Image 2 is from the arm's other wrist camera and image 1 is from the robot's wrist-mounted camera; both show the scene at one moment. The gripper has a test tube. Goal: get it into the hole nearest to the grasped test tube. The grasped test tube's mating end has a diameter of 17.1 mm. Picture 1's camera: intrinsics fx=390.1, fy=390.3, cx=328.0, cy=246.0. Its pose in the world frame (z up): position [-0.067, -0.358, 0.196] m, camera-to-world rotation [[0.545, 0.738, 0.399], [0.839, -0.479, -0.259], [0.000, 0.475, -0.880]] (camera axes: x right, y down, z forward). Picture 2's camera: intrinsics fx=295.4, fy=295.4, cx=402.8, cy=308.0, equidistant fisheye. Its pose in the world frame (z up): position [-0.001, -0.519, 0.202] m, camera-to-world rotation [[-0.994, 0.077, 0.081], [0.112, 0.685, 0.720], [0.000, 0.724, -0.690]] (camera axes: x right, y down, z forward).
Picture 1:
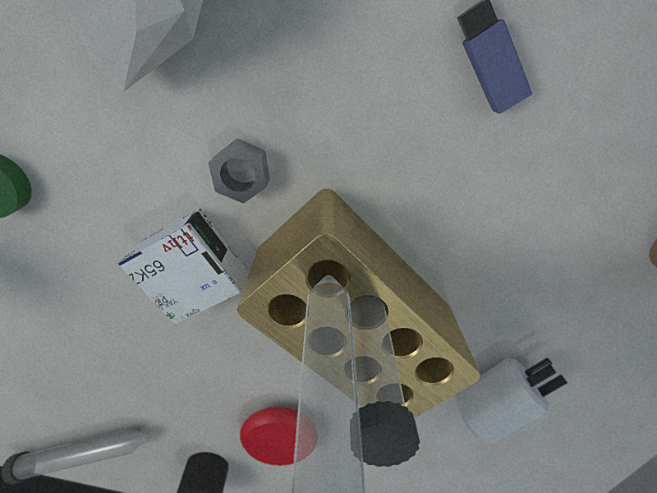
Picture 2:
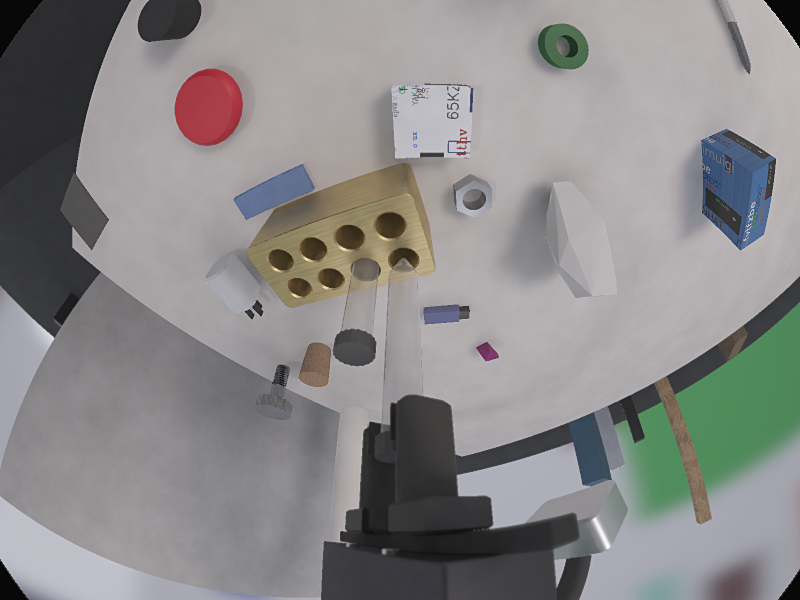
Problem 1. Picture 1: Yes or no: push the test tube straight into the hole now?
Yes. It's lined up and straight, so push it straight in.
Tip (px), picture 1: (328, 279)
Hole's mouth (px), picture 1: (327, 279)
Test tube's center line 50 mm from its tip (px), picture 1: (328, 365)
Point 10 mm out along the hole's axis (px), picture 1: (327, 292)
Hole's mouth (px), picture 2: (403, 260)
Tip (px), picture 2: (403, 260)
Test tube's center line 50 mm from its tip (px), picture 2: (403, 321)
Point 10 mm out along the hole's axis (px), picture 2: (403, 270)
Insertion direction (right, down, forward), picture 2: [0.00, -0.72, 0.69]
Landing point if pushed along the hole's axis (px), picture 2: (403, 260)
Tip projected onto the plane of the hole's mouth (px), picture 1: (328, 279)
